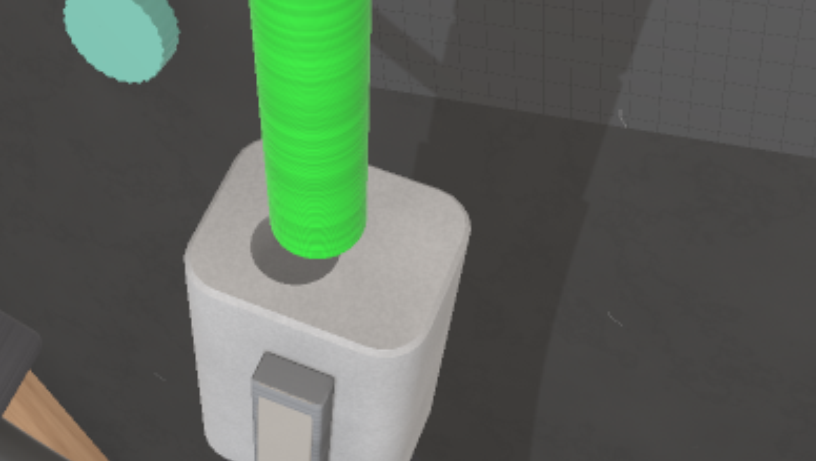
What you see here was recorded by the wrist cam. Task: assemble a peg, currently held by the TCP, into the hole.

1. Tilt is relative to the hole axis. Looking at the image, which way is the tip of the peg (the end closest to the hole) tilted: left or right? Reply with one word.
right
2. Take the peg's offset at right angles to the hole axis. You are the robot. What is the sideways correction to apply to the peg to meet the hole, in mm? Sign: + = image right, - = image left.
-4 mm
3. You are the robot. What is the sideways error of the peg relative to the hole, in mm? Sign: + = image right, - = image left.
+4 mm
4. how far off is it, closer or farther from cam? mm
closer, 13 mm
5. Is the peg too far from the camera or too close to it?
Too close to the camera, by 13 mm.
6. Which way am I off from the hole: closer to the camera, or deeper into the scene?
Closer to the camera.
